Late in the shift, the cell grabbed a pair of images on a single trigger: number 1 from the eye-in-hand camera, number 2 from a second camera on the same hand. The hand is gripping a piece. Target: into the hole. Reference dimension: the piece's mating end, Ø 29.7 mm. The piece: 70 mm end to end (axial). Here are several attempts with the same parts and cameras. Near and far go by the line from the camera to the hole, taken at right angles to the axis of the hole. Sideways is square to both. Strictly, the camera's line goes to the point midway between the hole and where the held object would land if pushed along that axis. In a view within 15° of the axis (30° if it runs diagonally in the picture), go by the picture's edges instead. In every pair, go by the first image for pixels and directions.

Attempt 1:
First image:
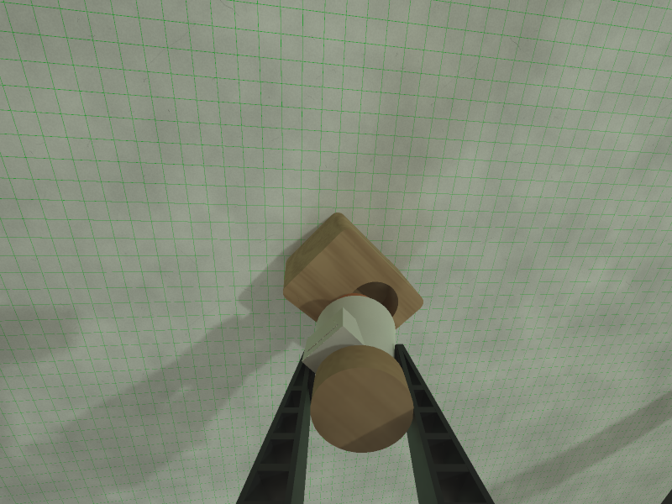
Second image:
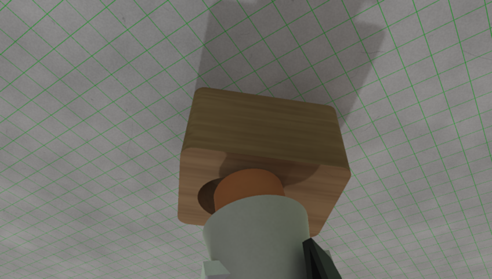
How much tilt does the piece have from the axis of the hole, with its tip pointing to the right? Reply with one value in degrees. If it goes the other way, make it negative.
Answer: +6
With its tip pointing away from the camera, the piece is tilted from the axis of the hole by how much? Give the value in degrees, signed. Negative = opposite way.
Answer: +9
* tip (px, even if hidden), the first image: (353, 315)
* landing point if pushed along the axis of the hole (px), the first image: (353, 312)

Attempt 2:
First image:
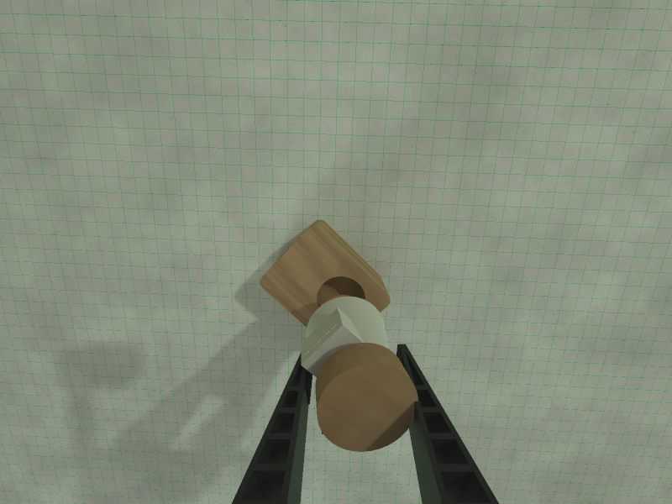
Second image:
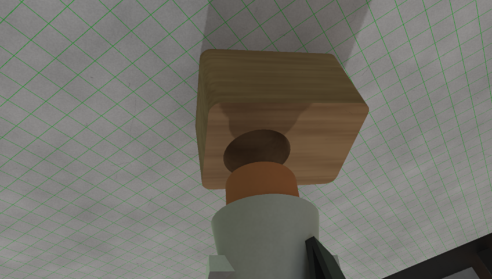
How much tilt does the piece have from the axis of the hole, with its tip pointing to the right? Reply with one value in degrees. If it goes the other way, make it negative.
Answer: -8
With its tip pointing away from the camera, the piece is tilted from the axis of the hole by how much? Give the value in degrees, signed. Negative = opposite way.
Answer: 0
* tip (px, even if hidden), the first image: (341, 317)
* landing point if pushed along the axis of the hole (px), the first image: (341, 305)

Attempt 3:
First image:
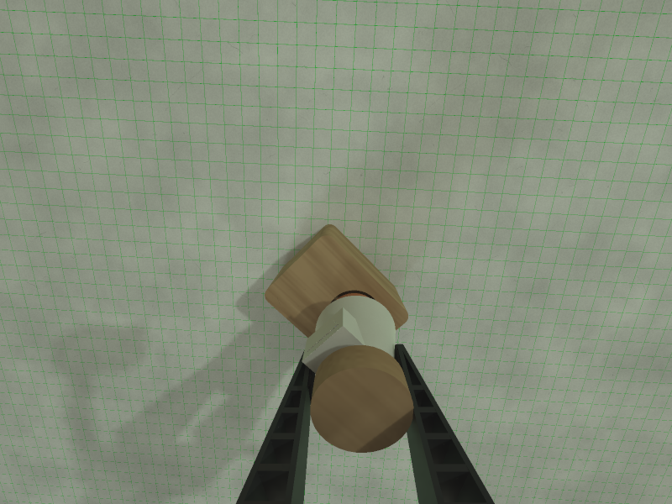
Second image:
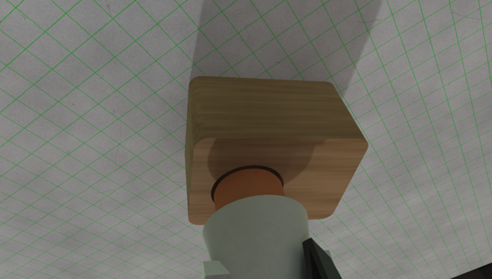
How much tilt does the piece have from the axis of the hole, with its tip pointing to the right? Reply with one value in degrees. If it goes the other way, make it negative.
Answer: 0
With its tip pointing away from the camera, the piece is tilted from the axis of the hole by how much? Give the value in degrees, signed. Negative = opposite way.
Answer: 0
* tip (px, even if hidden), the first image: (353, 315)
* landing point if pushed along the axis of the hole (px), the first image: (353, 315)

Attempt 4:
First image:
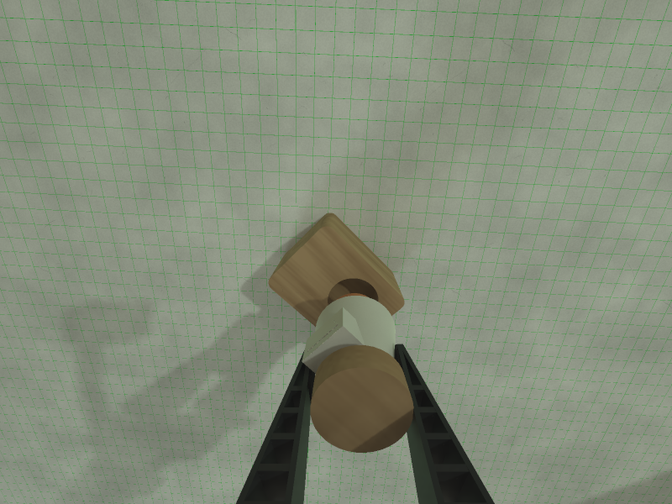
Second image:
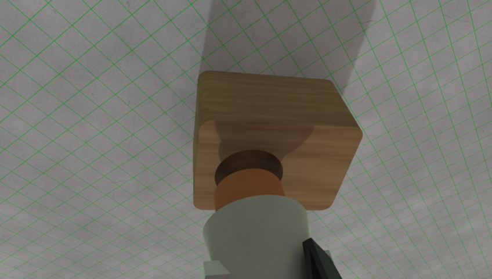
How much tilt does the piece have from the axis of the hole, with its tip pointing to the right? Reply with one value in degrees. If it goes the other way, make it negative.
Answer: -1
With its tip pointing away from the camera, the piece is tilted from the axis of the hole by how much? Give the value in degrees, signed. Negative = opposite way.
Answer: +5
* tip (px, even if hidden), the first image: (353, 315)
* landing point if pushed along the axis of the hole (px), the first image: (353, 305)

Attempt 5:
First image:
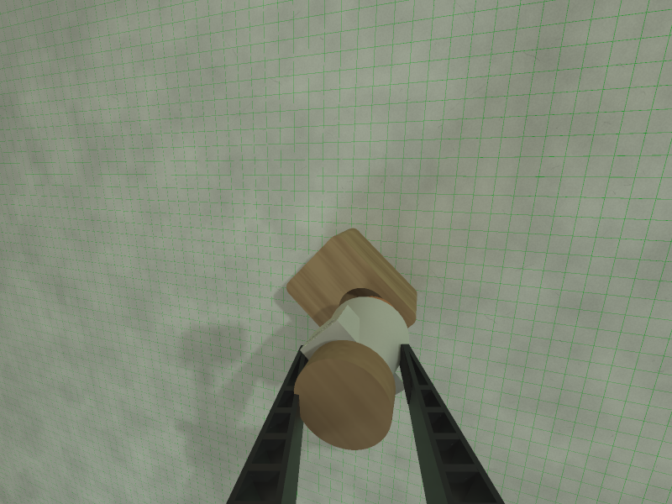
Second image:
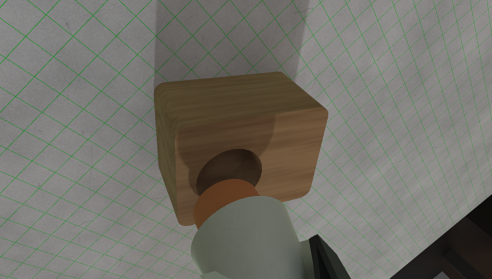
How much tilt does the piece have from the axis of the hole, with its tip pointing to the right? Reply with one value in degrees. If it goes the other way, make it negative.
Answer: 0
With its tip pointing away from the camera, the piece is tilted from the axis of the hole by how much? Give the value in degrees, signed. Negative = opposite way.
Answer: 0
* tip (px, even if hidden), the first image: (373, 319)
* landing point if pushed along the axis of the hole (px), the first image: (376, 313)

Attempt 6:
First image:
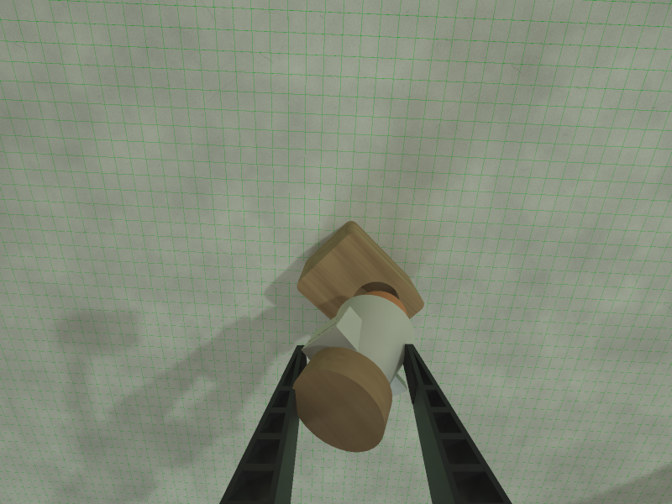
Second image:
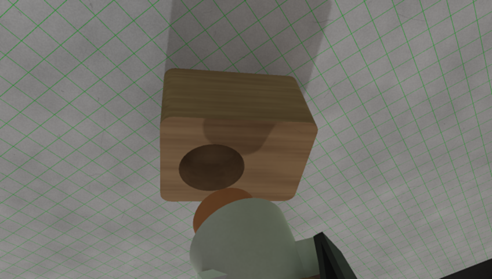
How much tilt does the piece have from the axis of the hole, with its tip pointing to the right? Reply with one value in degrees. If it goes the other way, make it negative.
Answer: +21
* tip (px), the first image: (381, 313)
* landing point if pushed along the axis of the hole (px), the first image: (376, 294)
